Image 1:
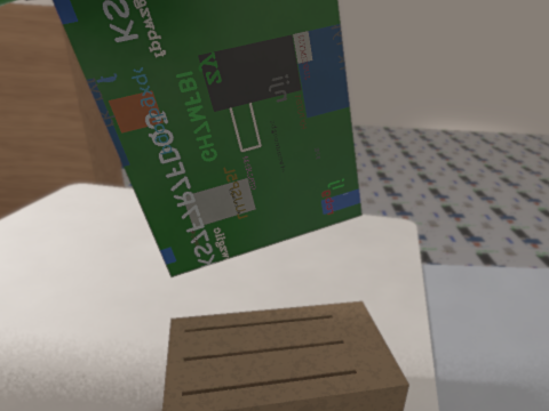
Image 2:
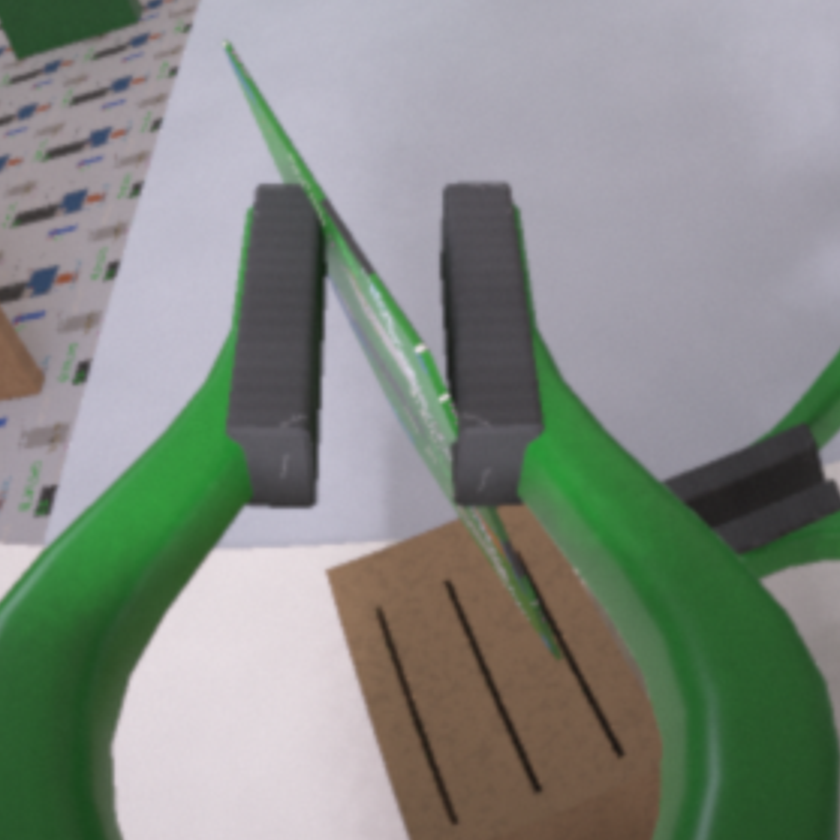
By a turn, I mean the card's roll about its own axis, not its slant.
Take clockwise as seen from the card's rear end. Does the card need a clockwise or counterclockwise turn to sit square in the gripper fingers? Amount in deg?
25.0° clockwise

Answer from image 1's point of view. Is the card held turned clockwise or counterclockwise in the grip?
counterclockwise

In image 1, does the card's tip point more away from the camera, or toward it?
away

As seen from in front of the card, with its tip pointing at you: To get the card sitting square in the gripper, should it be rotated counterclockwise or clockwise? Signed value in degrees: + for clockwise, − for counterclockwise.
-25.0

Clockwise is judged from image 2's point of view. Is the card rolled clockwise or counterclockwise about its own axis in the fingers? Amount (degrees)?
25.0° counterclockwise
